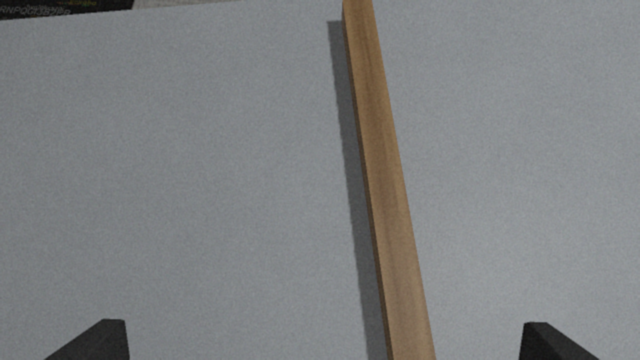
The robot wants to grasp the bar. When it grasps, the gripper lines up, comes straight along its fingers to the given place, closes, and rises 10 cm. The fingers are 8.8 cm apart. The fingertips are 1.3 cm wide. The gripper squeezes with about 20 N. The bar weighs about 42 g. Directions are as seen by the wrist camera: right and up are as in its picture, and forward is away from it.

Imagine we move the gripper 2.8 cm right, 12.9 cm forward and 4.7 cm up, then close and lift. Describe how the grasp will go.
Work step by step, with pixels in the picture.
Open fingertips: (290, 157) and (461, 158)
Their height above the table: 1.6 cm
Way in: clear.
The fingers overlap it by 0.8 cm from their tips.
Width at the pads: 1.8 cm
Once gripped, the pads press on it about 5° from head-on.
Weight: about 42 g
Center of mass: (379, 157)
The pads can hold that.
Answer: It's held firmly, and lifts cleanly.
